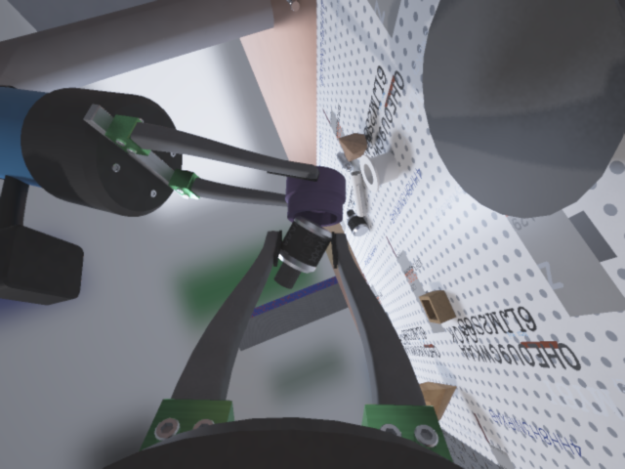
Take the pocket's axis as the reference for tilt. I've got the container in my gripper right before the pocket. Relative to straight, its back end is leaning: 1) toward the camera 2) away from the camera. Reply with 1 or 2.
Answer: 2
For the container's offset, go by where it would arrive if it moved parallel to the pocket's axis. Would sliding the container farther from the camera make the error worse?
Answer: No
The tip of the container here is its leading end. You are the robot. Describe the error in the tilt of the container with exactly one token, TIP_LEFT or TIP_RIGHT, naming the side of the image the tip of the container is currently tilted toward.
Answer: TIP_RIGHT
